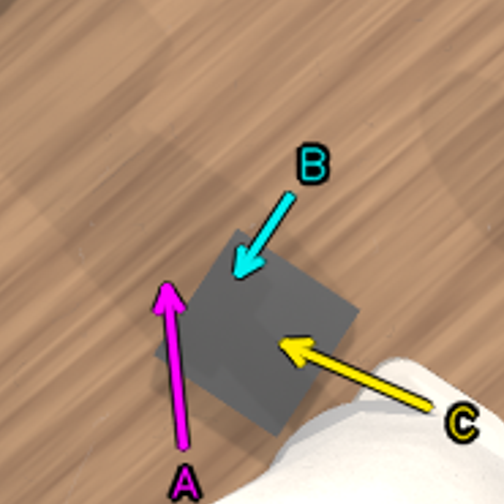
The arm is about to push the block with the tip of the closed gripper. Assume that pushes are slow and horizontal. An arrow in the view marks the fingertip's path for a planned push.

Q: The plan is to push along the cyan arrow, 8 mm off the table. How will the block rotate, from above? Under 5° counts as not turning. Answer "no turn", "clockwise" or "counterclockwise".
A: counterclockwise
